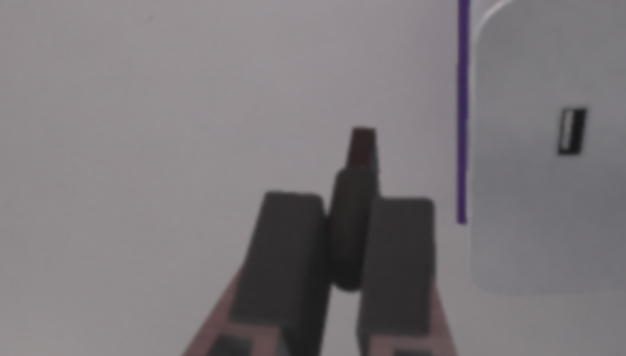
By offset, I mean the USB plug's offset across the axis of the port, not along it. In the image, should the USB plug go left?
No

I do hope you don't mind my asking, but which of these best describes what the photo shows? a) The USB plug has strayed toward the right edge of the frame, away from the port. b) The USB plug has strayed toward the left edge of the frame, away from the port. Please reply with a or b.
b

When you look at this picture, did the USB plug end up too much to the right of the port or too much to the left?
left
